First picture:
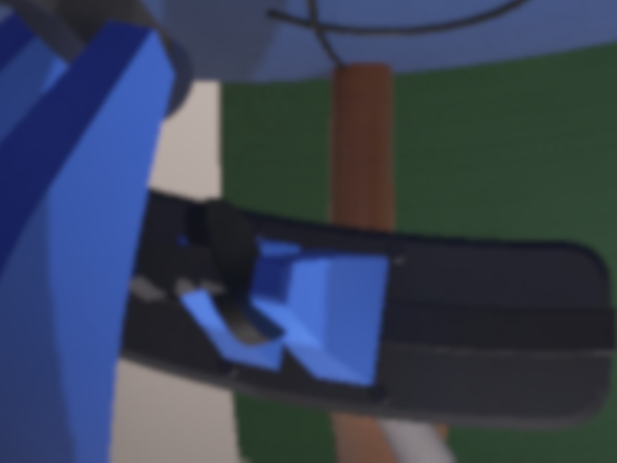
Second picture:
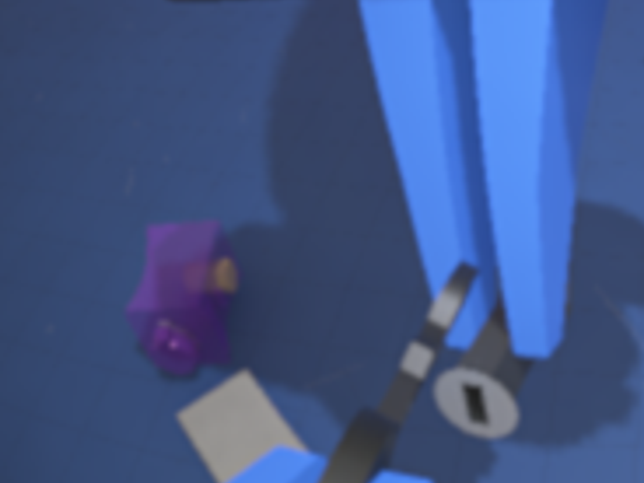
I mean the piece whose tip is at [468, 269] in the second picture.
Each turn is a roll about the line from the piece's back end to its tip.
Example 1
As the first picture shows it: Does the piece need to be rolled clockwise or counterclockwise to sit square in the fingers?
clockwise
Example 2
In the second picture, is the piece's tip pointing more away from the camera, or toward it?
away
